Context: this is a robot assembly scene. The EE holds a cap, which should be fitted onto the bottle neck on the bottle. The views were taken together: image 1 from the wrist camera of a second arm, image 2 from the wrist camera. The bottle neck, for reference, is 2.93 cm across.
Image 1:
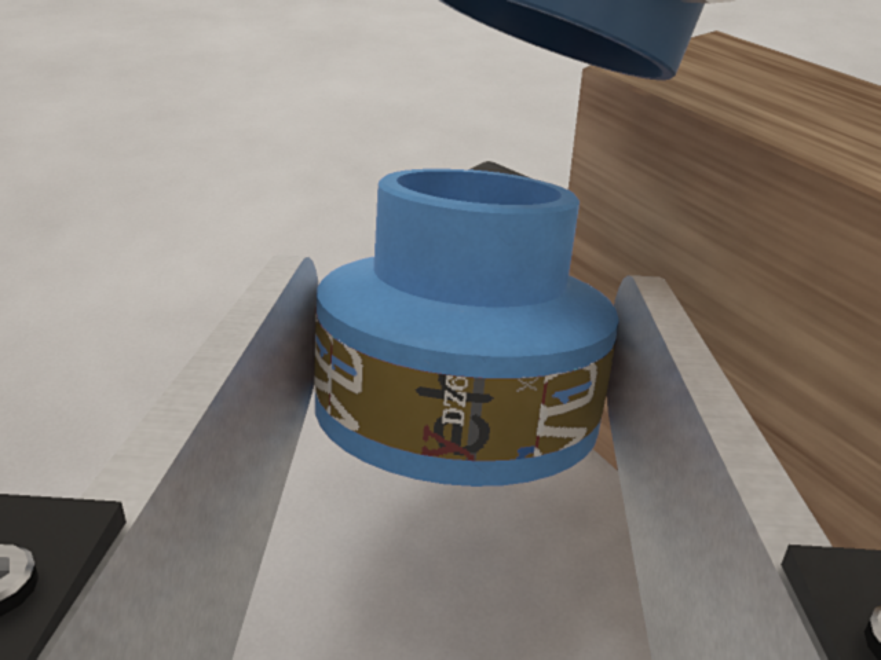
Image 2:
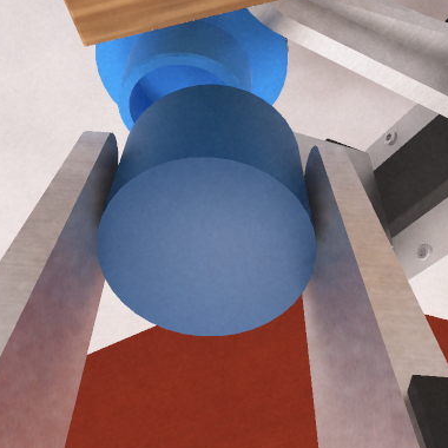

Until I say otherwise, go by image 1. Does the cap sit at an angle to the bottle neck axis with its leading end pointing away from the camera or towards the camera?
towards
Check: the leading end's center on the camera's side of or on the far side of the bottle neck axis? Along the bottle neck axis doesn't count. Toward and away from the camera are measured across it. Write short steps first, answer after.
Image 1: leading end at [547, 34], bottle neck at [479, 186]
Image 2: leading end at [211, 167], bottle neck at [182, 110]
Let g be the gap along the axis, d the offset away from image 1's camera, and s the offset to the right in image 1
s ≈ 7.0 mm
In image 1 it looks 19.9 mm out along the axis: 0.98 g + 0.18 d - 0.01 s = 19.9
In image 2 it looks 7.2 mm across the axis (right is positive): -0.92 d + 0.39 s = 7.2
Solving: g = 21.3 mm, d = -4.9 mm
So: camera's side
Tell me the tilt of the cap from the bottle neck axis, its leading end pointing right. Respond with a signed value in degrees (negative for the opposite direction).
-14
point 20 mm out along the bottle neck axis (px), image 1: [493, 39]
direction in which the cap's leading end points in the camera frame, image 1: [-0.33, 0.91, 0.26]
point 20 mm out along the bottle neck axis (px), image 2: [172, 173]
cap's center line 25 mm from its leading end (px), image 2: [206, 241]
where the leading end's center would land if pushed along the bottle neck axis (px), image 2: [218, 99]
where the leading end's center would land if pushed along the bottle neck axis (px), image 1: [527, 197]
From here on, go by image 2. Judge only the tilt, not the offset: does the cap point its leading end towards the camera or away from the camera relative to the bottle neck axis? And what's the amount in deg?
away, 15°
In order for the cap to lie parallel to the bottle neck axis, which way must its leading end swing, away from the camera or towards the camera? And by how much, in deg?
towards, 15°
